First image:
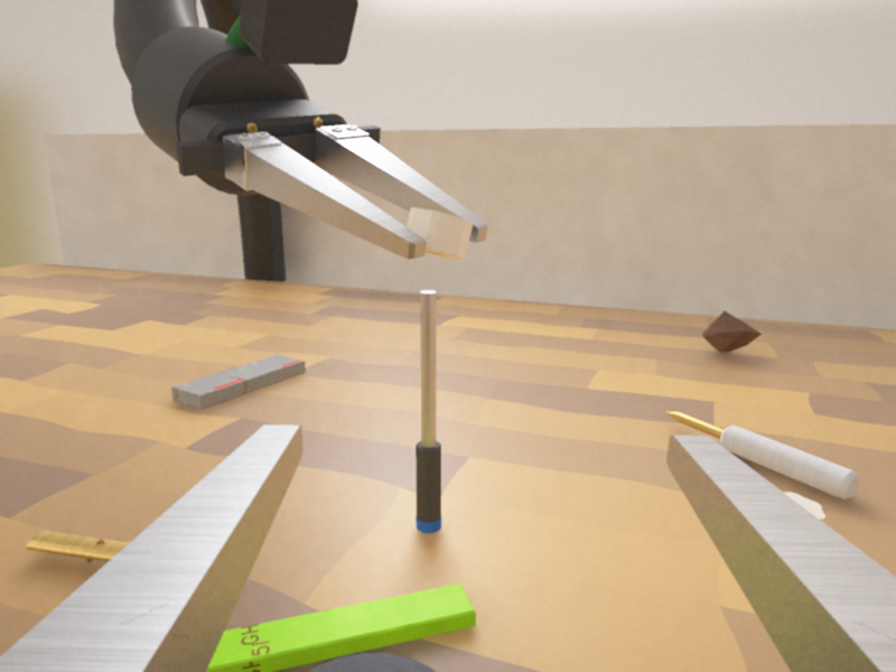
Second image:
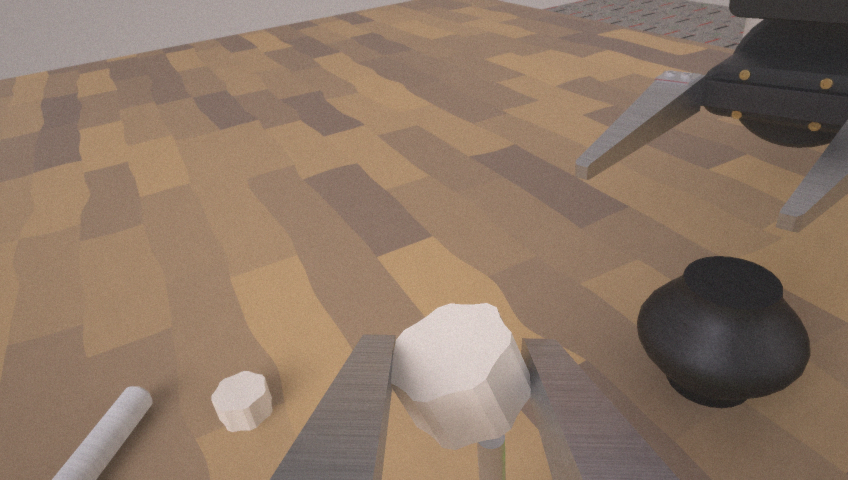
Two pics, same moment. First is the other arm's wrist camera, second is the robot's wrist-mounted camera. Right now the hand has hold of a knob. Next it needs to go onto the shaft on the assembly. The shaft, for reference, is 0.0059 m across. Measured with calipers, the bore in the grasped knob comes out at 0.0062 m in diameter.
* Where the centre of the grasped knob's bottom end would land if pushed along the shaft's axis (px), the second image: (475, 443)
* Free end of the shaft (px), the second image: (490, 437)
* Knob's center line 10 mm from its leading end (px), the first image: (438, 226)
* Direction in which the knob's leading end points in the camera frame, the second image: [0.39, 0.77, 0.51]
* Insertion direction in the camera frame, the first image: [-0.01, 0.97, 0.26]
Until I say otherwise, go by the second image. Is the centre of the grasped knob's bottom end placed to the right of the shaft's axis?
No
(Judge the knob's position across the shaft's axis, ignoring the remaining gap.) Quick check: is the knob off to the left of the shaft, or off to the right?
It's off to the left.
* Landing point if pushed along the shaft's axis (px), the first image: (432, 290)
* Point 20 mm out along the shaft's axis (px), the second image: (487, 367)
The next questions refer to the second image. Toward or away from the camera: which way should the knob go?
Away from the camera
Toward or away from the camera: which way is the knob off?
Toward the camera
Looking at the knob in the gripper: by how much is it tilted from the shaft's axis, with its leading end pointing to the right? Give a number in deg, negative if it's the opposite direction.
18
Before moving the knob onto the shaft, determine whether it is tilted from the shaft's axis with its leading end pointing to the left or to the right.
Right
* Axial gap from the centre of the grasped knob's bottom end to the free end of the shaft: 14.1 mm
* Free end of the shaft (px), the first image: (428, 291)
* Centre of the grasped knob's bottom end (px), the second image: (472, 395)
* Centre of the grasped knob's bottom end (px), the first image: (432, 252)
